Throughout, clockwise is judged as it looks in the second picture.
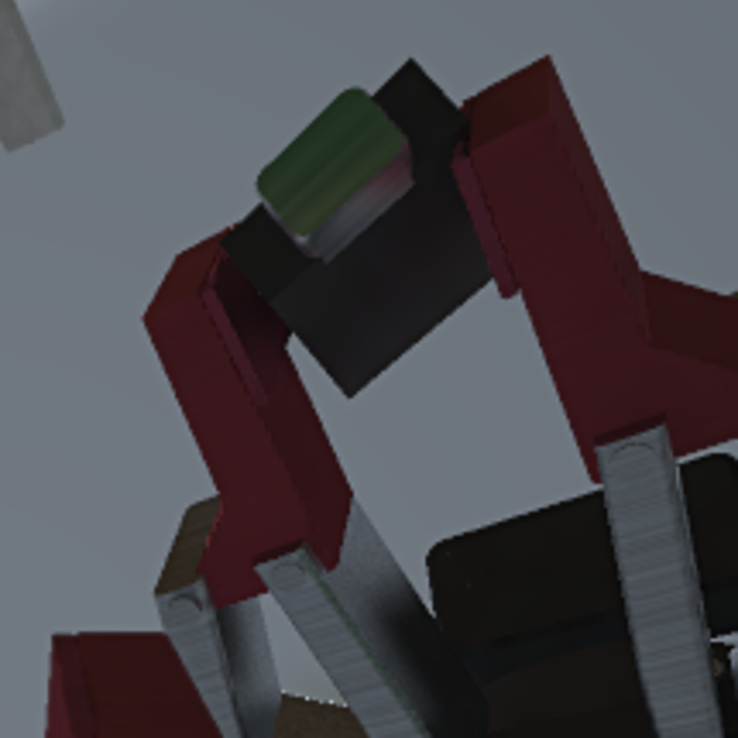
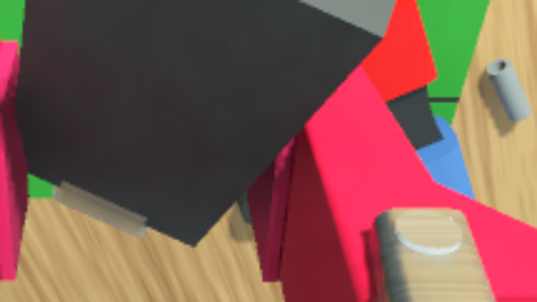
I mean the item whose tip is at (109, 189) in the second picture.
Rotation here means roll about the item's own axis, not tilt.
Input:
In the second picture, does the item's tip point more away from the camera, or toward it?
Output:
away

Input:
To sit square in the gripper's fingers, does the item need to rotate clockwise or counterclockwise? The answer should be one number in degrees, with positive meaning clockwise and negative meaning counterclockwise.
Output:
-22
